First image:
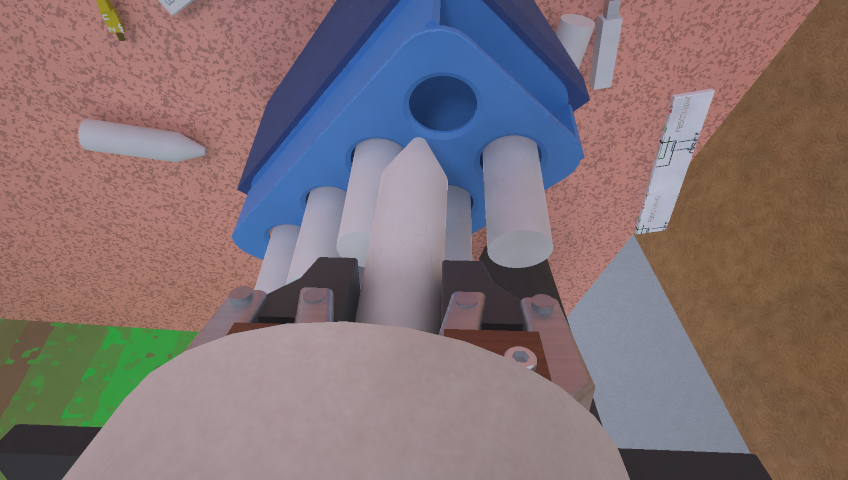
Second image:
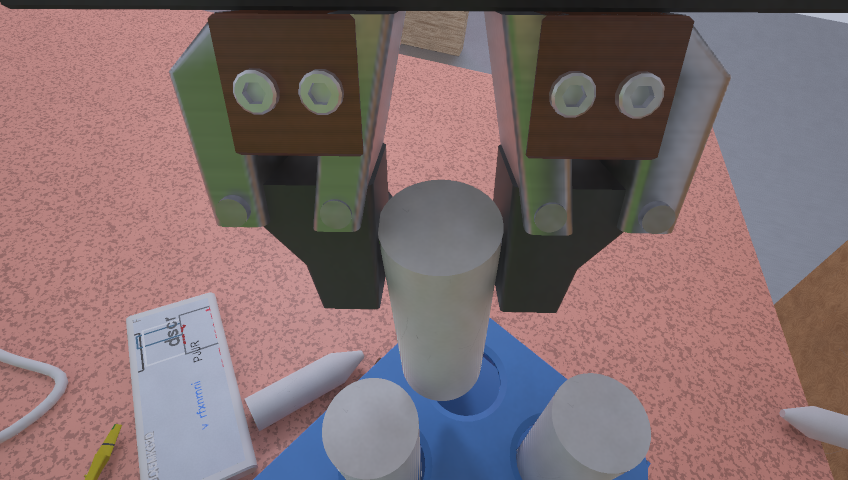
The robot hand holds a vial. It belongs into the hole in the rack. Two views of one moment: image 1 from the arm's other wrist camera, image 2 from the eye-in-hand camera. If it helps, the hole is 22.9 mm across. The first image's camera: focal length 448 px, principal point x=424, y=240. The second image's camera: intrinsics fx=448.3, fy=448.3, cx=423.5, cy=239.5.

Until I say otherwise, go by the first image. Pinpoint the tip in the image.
x=419, y=143
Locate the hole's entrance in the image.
x=442, y=108
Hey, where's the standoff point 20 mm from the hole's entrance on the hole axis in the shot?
x=441, y=149
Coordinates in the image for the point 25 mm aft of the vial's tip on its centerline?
x=412, y=198
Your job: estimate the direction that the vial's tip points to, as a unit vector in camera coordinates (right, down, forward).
[0.07, -0.79, 0.61]
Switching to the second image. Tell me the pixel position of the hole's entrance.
x=464, y=377
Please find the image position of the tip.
x=441, y=387
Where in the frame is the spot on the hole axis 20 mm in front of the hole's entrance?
x=469, y=352
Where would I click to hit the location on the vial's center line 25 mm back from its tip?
x=441, y=350
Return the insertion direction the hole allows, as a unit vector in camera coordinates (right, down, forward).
[0.01, 0.60, 0.80]
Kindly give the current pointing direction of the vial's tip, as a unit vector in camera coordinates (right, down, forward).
[0.03, 0.62, 0.78]
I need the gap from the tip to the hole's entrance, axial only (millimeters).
10
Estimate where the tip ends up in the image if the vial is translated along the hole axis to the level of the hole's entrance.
x=440, y=397
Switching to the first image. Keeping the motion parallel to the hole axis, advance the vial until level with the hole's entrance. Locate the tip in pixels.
x=420, y=124
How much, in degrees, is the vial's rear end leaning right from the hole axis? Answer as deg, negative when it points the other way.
-1.6
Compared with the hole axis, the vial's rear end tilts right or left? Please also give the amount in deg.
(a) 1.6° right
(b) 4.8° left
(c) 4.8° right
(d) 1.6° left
d
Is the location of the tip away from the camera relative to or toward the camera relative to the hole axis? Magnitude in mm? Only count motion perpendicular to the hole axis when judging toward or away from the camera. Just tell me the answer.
7 mm away
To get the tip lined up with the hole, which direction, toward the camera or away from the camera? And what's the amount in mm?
7 mm toward
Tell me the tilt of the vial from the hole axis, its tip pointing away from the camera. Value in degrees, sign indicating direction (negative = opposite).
1.1
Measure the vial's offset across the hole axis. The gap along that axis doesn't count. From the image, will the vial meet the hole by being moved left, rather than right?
No
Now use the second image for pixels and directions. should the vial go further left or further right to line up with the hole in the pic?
further right
